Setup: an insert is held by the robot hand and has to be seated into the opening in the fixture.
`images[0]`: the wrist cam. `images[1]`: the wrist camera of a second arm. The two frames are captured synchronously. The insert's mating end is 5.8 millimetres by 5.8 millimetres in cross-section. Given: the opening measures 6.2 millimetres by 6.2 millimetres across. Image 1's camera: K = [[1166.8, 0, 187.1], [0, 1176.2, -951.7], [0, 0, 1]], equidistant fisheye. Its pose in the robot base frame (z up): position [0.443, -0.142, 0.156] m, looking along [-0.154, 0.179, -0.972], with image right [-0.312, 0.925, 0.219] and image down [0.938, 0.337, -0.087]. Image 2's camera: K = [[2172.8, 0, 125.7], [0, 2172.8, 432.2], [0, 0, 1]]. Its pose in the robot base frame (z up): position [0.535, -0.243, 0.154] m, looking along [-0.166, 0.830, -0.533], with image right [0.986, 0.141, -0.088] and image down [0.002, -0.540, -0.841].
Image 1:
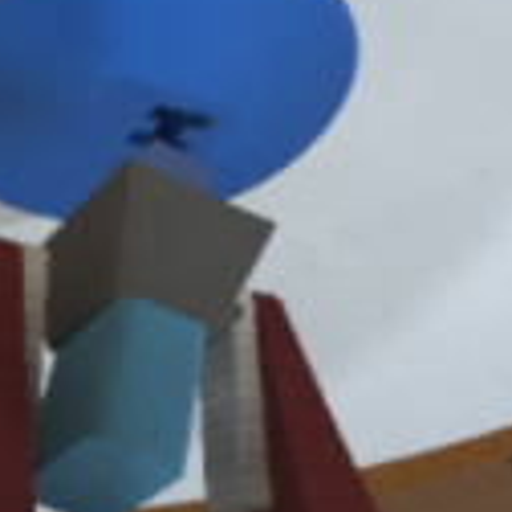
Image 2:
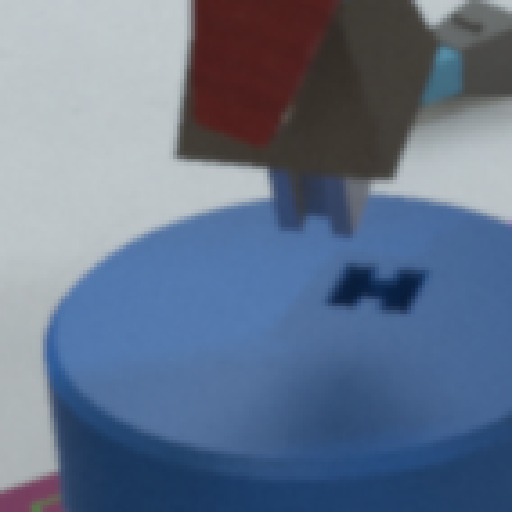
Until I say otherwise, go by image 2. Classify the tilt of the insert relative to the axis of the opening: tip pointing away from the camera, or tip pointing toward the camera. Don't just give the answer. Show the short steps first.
If it were straight, the insert would be seen about 63° from end-on
It's seen about 43° from end-on
Its back end leans 63 - 43 = 20° toward the camera, so its tip points away from the camera
So: Away
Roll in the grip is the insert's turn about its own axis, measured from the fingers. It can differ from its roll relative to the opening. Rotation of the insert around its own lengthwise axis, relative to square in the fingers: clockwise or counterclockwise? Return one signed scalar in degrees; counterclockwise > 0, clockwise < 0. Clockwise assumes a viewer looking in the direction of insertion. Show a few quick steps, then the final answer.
Across its tip, its midline runs from [289, 202] to [364, 210]
Square in the fingers, that would run from [289, 202] to [364, 210]
So it's rolled about 0°
So: 0
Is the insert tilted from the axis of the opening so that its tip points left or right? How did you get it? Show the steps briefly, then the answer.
Tip at [326, 206]
10 mm back along its center line: [309, 109]
If it were straight, that would be at [321, 80]
The difference has a component of 12.4 px left
At about 14.17 px/mm, that's 12.4 / 14.17 = 0.9 mm
Its back end leans asin(0.9 / 10) = 5° that way, so its tip points right
So: Right
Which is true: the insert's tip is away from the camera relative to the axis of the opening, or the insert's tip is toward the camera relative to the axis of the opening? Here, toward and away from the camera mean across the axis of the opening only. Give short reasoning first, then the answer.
Image 2: tip at [326, 206], opening at [377, 287]
Image 1: tip at [167, 169], opening at [168, 132]
Let g be the gap along the axis, d the offset away from image 2's camera, and s the offset to the right in image 2
s ≈ -3.5 mm
In image 2 it looks 6.1 mm out along the axis: 0.88 g + 0.48 d + 0.01 s = 6.1
In image 1 it looks -1.1 mm across the axis (right is positive): 0.91 d - 0.42 s = -1.1
Solving: g = 8.5 mm, d = -2.8 mm
So: Toward
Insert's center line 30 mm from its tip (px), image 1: [116, 400]
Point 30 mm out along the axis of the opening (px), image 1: [250, 365]
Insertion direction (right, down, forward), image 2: [0.09, 0.84, 0.53]
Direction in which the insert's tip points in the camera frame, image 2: [0.19, 0.60, 0.78]
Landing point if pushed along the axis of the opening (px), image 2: [331, 307]
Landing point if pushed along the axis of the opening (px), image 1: [148, 108]
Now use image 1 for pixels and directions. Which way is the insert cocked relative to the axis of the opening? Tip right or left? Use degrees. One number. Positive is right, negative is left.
16
